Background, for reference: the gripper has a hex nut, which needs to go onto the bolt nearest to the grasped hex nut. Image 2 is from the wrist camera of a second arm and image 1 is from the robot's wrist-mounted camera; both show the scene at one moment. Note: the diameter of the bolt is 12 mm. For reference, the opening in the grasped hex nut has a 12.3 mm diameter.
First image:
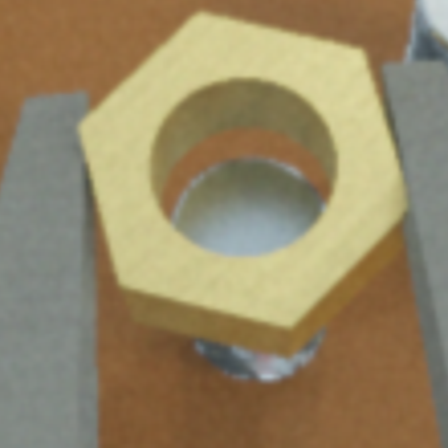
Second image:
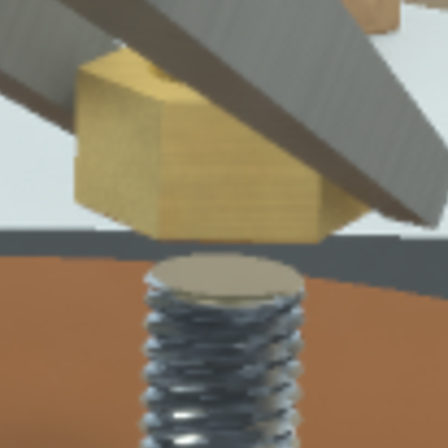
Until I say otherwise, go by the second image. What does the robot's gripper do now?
It's lined up and straight, so slide it straight on.
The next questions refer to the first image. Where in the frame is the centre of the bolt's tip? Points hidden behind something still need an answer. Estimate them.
(250, 231)
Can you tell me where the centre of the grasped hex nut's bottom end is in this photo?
(247, 211)
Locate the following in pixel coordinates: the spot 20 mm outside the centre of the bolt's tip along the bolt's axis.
(243, 139)
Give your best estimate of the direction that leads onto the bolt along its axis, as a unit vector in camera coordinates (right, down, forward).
[0.05, 0.36, 0.93]
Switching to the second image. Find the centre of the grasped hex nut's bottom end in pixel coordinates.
(227, 207)
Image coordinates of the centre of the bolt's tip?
(225, 274)
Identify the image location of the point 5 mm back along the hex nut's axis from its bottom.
(229, 140)
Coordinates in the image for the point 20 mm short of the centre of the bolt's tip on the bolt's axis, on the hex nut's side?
(236, 5)
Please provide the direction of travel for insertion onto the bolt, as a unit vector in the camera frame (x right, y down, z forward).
[-0.03, 0.98, 0.20]
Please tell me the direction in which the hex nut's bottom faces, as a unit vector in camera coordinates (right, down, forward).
[-0.02, 0.98, 0.21]
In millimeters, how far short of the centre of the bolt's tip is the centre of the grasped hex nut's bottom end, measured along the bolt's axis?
5 mm
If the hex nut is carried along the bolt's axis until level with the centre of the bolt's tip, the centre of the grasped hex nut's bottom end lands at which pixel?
(224, 274)
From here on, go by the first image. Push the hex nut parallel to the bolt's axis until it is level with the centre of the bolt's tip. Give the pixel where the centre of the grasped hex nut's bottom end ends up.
(249, 231)
